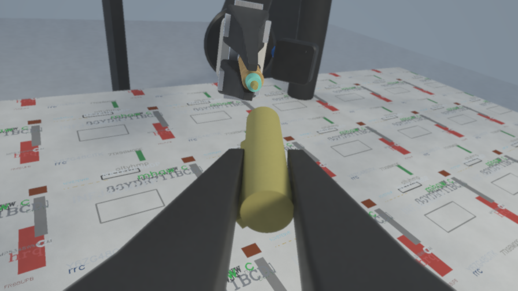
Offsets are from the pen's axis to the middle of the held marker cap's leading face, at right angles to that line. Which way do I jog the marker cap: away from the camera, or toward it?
toward
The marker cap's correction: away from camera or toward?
Toward the camera.
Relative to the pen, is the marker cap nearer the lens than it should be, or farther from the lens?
Farther
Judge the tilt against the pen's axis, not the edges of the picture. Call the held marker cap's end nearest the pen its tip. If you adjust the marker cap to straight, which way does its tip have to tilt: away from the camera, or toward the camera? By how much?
Away from the camera, 2 degrees
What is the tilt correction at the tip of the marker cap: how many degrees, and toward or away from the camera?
2° away from the camera
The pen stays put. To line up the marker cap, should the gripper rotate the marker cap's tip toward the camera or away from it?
Rotate the tip 2° away from the camera.
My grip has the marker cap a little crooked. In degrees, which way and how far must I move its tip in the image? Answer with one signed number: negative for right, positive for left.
5°
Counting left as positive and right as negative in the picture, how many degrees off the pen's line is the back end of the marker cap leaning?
5°
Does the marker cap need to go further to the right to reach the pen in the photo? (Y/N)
Y
